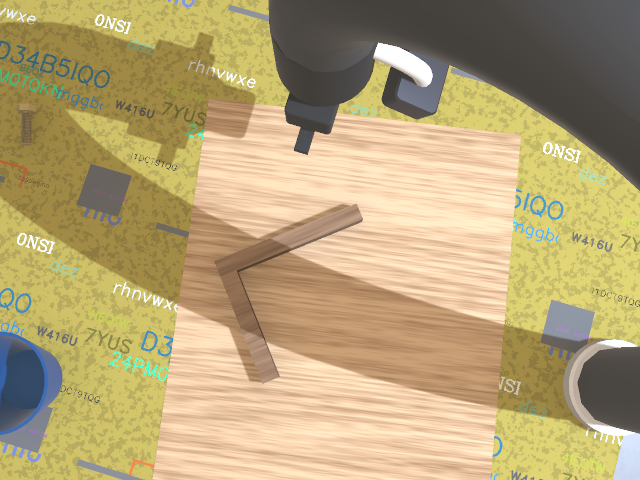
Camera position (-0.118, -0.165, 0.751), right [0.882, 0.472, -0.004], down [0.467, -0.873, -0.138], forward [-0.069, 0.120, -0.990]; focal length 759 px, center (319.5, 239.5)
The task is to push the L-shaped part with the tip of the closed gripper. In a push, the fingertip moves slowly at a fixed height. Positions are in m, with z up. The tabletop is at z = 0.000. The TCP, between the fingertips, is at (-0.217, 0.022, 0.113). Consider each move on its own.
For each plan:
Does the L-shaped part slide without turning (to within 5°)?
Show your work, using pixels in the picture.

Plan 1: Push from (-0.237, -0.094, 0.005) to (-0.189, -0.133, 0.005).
Center of mass: (272, 277)
Path: (252, 225) to (275, 283)
The line of the push goes through the center of mass.
That leaves almost no lever to turn it.
Answer: Yes

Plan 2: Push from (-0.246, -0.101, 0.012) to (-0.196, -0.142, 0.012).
Center of mass: (272, 277)
Path: (239, 227) to (264, 287)
Looking along the push, its line passes 0.012 m right of the center of mass.
Pushing on the right turns it counterclockwise.
Answer: No

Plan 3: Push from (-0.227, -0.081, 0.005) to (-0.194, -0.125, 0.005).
Center of mass: (272, 277)
Path: (266, 219) to (274, 274)
Looking along the push, its line passes 0.002 m left of the center of mass.
That leaves almost no lever to turn it.
Answer: Yes

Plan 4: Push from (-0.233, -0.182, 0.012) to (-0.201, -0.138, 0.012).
Center of mass: (272, 277)
Path: (210, 305) to (261, 281)
The line of the push goes through the center of mass.
That leaves almost no lever to turn it.
Answer: Yes

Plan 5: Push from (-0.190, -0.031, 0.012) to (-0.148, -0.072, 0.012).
Center of mass: (272, 277)
Path: (323, 191) to (340, 247)
Looking along the push, its line passes 0.072 m left of the center of mass.
Pushing on the left turns it clockwise.
Answer: No

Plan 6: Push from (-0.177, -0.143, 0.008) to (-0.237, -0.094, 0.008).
Center of mass: (272, 277)
Path: (280, 297) to (251, 225)
Looking along the push, its line passes 0.001 m left of the center of mass.
That leaves almost no lever to turn it.
Answer: Yes
